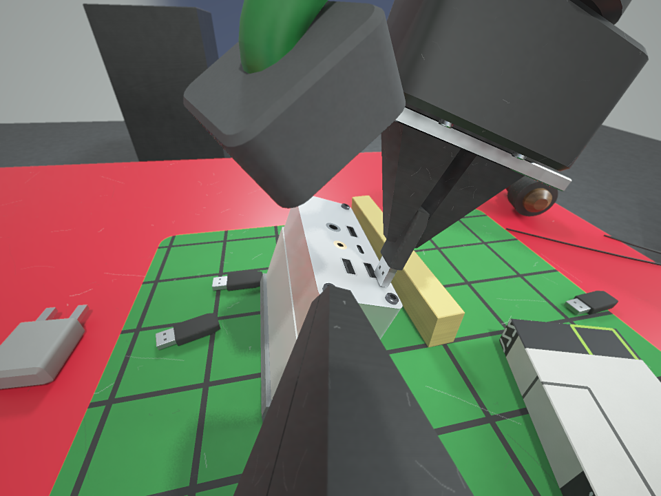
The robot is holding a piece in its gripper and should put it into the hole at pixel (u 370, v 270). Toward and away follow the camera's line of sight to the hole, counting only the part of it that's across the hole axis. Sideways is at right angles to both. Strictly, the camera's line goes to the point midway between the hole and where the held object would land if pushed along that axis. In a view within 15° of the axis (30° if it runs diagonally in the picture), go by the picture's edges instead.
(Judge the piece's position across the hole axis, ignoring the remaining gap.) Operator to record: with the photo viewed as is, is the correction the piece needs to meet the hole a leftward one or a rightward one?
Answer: Leftward
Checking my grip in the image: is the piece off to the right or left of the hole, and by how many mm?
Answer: Right, 7.1 mm
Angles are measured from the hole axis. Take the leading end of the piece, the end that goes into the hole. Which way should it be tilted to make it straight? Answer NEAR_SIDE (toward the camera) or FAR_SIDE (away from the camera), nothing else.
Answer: FAR_SIDE
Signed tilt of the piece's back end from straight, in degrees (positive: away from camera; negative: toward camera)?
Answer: +4°
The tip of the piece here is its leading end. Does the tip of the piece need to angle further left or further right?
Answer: Further left
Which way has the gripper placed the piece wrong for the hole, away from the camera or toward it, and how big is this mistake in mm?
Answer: Toward the camera, 4.6 mm.
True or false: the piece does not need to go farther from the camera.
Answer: False
